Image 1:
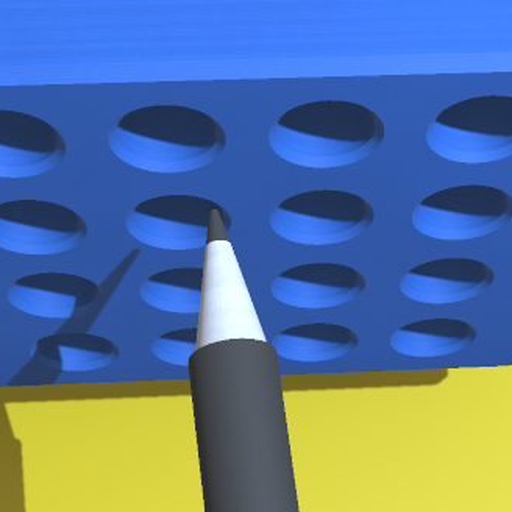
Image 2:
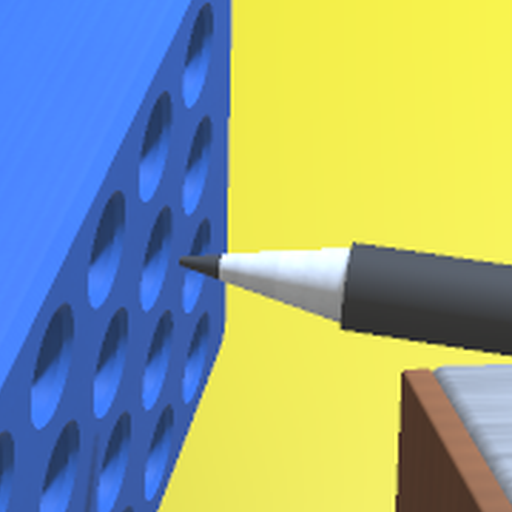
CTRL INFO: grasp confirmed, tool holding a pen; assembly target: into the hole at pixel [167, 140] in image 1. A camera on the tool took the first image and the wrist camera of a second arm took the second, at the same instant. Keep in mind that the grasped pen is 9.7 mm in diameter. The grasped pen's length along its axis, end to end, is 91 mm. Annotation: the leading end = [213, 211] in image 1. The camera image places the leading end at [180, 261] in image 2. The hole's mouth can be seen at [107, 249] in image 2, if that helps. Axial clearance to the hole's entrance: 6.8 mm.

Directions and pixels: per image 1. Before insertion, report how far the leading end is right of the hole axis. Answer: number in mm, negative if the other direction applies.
5

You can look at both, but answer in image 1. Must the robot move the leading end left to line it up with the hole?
Yes

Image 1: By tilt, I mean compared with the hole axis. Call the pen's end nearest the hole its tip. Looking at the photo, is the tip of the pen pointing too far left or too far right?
It's pointing too far left.

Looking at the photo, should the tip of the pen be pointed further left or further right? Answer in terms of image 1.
It should be pointed further right.

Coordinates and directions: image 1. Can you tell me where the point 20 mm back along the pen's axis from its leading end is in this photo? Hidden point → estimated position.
[234, 370]

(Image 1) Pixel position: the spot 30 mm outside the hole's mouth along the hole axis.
[171, 384]

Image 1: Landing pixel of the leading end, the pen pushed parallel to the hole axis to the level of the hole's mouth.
[212, 160]

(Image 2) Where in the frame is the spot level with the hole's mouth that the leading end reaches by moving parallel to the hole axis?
[121, 248]

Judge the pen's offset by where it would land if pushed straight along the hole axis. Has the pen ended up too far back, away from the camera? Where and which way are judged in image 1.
Yes

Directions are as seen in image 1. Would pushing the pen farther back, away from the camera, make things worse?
Yes

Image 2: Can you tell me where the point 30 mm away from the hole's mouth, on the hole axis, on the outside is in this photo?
[379, 306]

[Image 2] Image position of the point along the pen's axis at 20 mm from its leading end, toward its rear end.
[360, 287]

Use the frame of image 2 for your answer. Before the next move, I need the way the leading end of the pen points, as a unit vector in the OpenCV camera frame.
[-0.97, -0.13, 0.22]

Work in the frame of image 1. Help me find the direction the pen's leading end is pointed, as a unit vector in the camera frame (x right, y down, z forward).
[-0.14, -0.92, 0.37]

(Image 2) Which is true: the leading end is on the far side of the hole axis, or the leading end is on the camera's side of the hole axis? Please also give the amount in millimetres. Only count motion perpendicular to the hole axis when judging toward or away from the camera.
6 mm to the far side

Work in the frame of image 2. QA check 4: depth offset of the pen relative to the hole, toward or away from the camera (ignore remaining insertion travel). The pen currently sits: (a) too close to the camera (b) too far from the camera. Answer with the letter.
b
